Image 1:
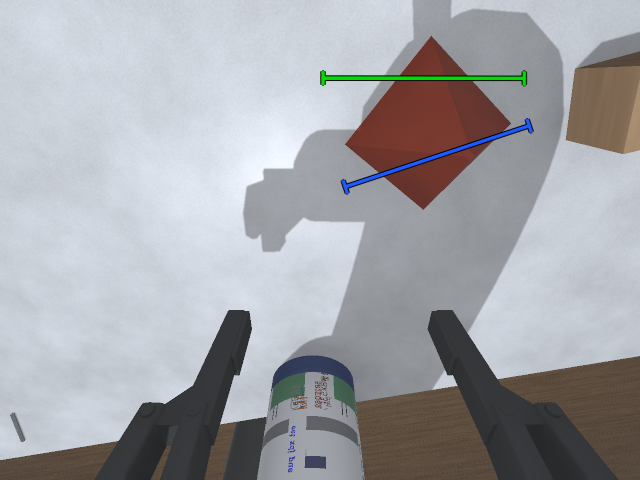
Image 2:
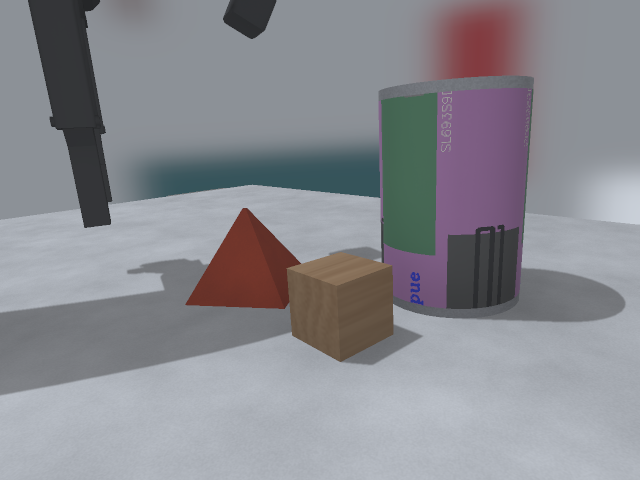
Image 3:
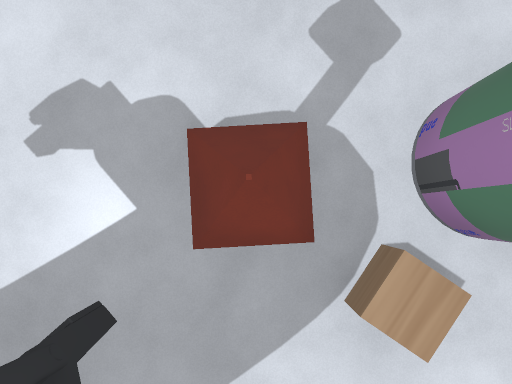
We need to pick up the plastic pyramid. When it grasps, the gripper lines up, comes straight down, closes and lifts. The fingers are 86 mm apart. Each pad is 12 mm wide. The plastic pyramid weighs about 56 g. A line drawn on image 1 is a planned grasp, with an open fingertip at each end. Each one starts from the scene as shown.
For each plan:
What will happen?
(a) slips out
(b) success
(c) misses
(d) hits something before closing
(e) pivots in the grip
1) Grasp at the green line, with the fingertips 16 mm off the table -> a
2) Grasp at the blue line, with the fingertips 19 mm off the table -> a
